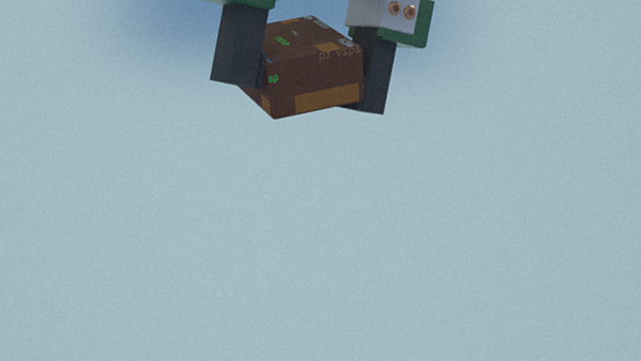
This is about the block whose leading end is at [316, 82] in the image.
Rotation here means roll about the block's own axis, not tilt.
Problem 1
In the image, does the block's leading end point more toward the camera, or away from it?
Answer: toward
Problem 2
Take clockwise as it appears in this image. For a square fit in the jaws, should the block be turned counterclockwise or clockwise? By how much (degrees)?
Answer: clockwise, 24°
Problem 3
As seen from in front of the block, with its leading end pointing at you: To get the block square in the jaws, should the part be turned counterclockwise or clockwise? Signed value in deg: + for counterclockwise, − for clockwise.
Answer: -24
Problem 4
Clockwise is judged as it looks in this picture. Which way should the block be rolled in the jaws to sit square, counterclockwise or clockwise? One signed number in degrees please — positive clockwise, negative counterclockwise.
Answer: +24
